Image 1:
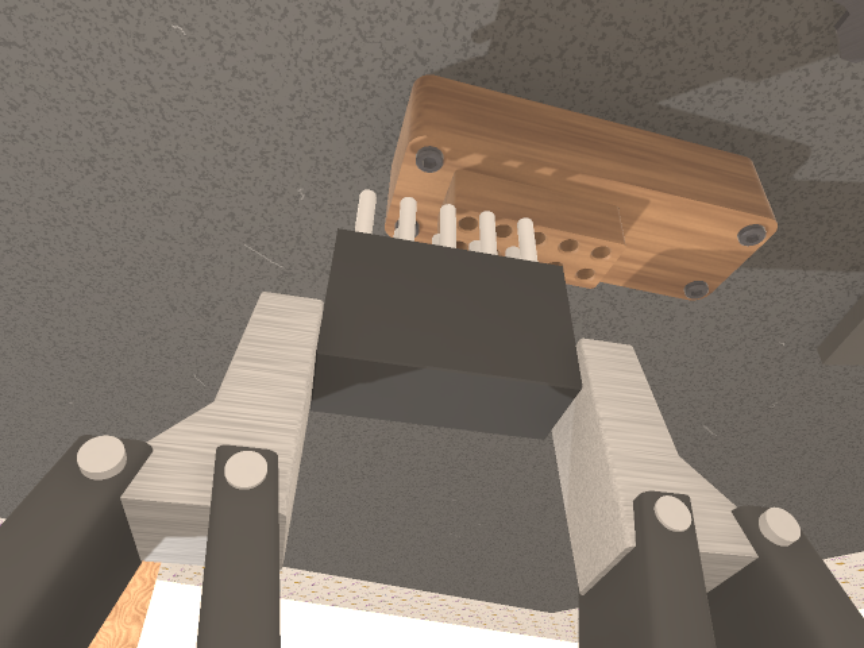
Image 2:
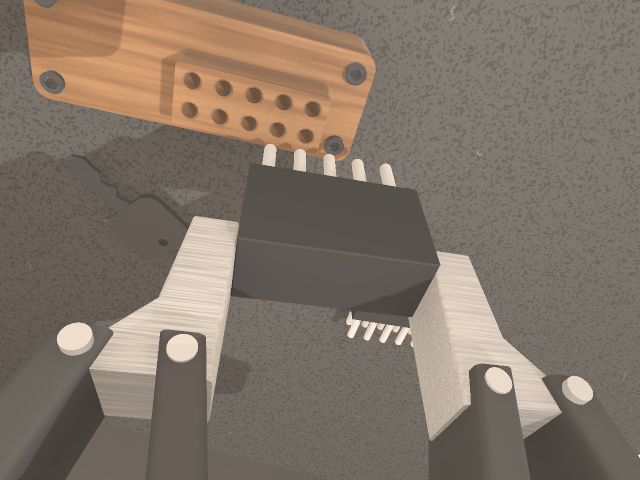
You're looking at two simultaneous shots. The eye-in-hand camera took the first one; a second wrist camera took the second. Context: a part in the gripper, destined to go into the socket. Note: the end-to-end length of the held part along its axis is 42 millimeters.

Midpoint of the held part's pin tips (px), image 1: [443, 225]
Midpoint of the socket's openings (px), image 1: [529, 251]
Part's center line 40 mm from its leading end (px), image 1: [441, 390]
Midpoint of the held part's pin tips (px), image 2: [325, 171]
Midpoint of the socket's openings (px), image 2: [251, 110]
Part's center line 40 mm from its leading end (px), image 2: [332, 274]
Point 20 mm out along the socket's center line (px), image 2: [244, 142]
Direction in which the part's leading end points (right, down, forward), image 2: [-0.03, -0.66, 0.75]
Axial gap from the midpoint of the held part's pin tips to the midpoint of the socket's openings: 7 mm
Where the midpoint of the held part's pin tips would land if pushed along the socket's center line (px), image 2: [324, 159]
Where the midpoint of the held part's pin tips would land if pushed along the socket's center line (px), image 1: [444, 201]

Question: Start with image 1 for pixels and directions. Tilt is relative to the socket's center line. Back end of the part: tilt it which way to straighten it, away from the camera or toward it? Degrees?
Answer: Away from the camera, 4.1°

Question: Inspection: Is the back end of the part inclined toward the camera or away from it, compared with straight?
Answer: The back end is inclined 4.1° toward the camera.

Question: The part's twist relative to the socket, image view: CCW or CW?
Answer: CCW

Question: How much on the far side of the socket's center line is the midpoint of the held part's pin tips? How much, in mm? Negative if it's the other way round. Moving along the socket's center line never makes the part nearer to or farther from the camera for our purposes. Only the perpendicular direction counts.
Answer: -17

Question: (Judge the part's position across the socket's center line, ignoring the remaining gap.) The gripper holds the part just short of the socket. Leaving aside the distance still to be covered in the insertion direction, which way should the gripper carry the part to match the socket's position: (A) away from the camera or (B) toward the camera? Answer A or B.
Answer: A

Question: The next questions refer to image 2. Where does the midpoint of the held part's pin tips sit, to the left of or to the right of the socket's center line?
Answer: Right

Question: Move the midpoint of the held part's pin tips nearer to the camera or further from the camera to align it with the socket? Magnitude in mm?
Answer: Nearer, 14 mm

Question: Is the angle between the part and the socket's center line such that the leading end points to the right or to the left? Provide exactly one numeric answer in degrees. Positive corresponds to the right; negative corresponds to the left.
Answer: 0.7
